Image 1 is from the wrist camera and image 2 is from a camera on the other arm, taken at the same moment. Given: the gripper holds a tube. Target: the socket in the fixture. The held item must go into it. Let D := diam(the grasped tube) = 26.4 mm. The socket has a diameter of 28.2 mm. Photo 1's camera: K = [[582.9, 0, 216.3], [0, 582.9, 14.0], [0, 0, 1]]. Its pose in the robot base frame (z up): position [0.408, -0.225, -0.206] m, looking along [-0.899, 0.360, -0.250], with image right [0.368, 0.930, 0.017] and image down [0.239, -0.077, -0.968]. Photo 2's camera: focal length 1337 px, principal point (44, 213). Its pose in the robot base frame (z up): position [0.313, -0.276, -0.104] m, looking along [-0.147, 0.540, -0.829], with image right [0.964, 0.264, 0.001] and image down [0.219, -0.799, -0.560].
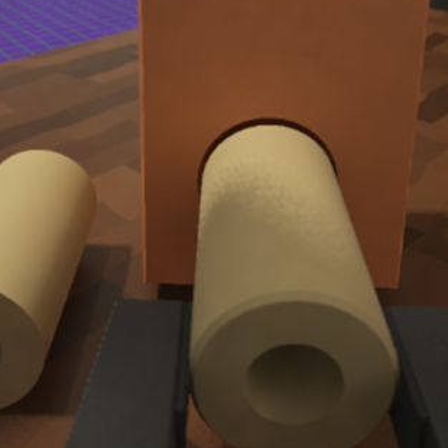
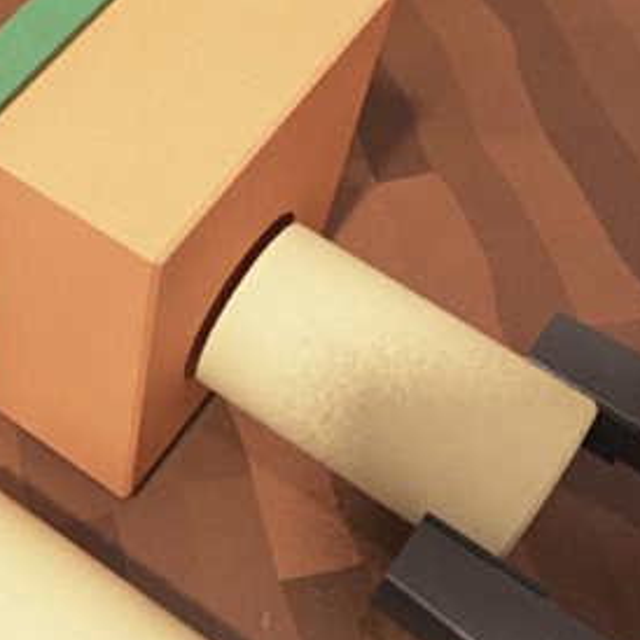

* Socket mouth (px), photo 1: (267, 182)
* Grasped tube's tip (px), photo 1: (268, 186)
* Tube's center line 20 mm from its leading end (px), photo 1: (276, 251)
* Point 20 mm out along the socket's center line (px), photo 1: (276, 245)
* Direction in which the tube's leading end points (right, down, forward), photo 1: [0.02, -0.26, 0.97]
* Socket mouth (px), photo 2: (240, 297)
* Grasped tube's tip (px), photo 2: (249, 302)
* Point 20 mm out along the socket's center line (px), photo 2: (364, 374)
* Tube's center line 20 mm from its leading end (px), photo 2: (373, 381)
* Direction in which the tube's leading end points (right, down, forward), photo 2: [-0.79, -0.51, 0.34]
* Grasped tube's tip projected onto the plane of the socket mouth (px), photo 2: (240, 297)
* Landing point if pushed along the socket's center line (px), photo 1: (267, 182)
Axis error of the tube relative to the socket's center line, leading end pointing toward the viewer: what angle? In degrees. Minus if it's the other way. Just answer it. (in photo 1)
0
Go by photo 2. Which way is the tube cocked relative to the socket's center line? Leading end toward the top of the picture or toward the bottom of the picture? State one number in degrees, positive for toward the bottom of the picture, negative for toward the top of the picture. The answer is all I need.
0
